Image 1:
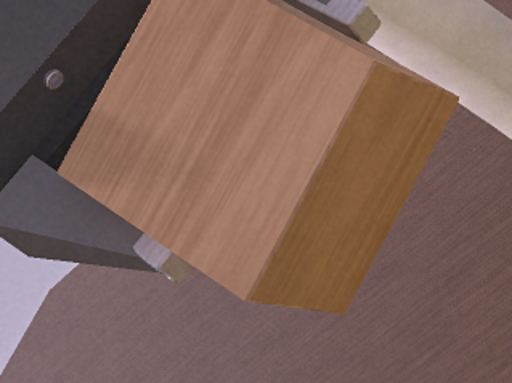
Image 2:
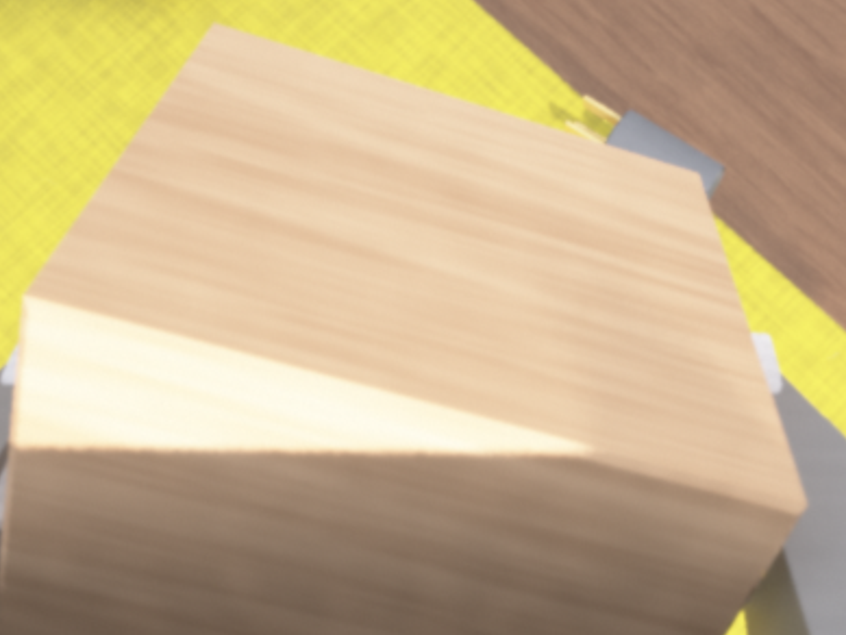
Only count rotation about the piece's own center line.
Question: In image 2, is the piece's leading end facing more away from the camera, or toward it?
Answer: Away

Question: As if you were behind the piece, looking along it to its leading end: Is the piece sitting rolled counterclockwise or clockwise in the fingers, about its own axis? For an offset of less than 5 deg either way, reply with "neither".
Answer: Clockwise

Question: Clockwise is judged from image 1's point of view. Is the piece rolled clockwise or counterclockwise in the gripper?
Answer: Counterclockwise
